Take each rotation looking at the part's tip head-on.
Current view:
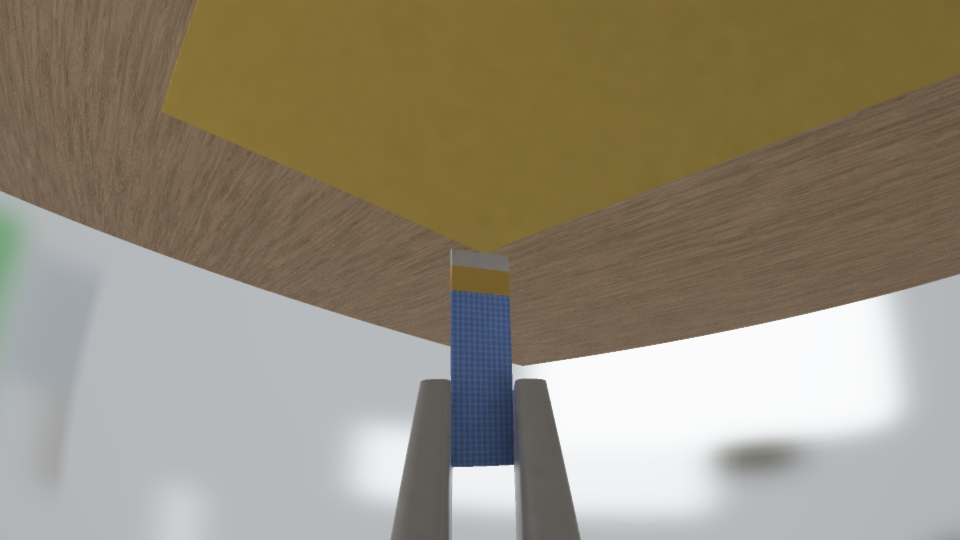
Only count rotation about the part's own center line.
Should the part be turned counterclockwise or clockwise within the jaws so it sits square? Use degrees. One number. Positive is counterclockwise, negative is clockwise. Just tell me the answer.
-20
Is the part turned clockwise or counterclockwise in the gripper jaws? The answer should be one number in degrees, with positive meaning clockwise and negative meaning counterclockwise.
-20
